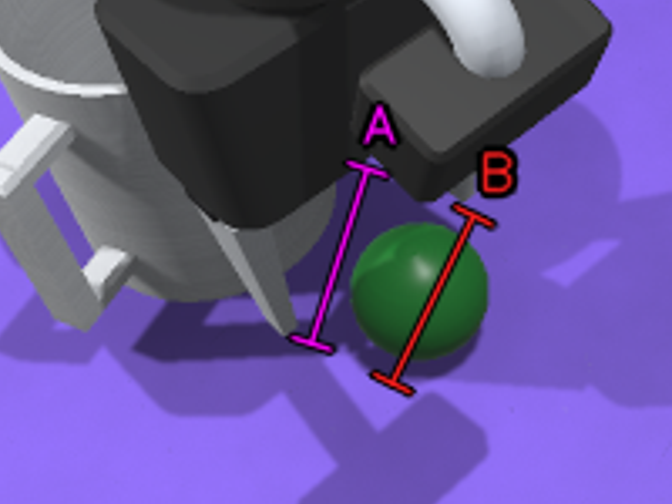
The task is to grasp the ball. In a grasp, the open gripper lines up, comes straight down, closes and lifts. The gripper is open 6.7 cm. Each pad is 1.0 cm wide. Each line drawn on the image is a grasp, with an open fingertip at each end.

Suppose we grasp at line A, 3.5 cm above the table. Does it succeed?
No
